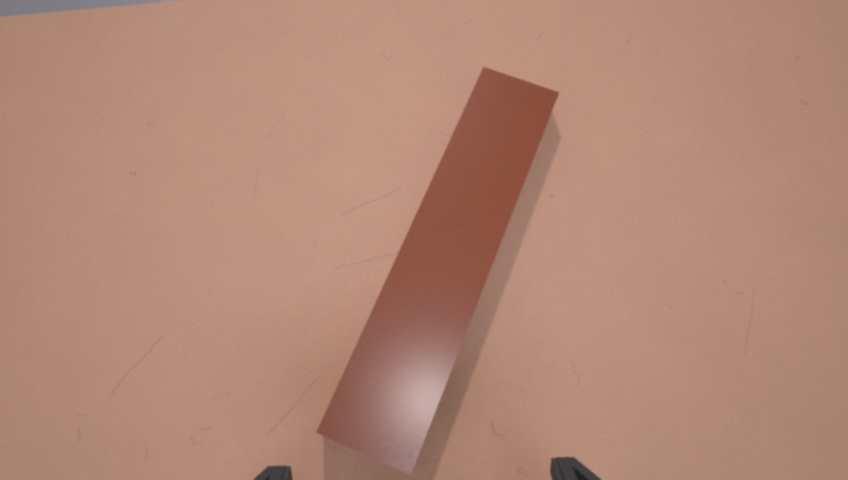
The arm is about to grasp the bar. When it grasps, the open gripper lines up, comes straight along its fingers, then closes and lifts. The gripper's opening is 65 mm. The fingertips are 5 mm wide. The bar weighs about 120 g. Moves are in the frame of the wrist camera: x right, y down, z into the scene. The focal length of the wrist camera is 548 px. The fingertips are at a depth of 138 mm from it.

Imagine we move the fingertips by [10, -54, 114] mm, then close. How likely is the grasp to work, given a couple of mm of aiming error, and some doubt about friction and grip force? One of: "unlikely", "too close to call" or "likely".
too close to call
